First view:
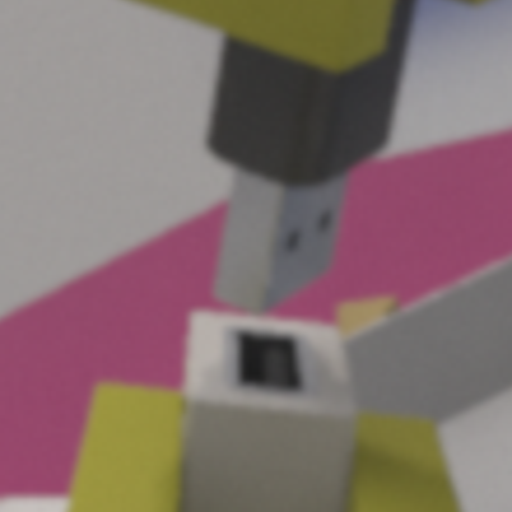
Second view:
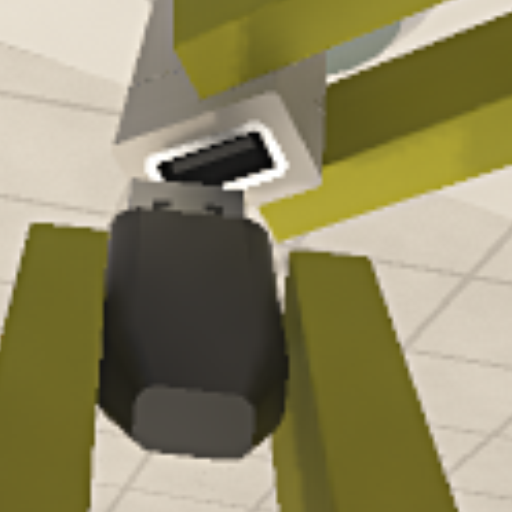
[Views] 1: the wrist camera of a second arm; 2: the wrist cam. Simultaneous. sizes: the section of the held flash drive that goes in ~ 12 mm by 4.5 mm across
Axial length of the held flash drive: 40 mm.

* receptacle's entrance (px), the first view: [268, 360]
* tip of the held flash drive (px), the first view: [272, 284]
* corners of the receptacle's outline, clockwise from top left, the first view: [235, 330], [296, 336], [304, 393], [237, 386]
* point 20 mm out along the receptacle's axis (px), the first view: [293, 116]
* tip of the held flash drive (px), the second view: [185, 201]
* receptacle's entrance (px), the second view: [215, 165]
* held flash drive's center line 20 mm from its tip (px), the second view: [188, 298]
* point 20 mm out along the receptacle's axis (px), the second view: [197, 276]
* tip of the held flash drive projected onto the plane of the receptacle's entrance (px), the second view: [190, 174]
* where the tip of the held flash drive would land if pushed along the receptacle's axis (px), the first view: [266, 346]
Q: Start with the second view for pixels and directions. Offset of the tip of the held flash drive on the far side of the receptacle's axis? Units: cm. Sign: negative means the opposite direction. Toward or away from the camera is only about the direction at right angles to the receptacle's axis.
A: 0.17
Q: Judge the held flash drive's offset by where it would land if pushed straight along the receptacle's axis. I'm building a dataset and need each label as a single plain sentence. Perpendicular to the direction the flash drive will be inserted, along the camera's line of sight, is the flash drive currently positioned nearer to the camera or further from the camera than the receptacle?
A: It is positioned further from the camera.
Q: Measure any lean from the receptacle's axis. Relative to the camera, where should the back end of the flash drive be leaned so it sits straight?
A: Away from the camera
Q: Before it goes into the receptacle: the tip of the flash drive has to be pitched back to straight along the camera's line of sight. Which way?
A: Toward the lens
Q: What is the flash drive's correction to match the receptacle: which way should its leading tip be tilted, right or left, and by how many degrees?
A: Right, 6 degrees
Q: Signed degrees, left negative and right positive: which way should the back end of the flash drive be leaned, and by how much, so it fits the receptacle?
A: -6°
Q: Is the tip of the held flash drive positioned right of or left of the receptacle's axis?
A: left
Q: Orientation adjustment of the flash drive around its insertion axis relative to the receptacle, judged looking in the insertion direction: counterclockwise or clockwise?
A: counterclockwise
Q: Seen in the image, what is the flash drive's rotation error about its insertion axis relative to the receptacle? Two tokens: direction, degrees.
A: clockwise 30
